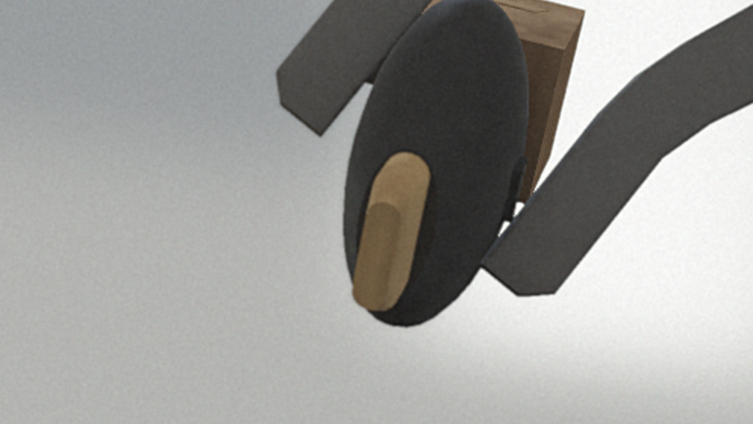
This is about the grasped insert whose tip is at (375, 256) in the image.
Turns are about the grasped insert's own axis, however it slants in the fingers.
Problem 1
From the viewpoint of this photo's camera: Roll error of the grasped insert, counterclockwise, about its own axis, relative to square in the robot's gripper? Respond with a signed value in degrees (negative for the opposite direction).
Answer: 26
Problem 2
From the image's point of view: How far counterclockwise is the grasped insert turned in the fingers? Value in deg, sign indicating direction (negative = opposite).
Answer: 26
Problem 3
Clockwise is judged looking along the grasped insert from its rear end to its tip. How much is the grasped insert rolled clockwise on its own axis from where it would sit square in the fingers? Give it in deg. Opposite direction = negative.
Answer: 26
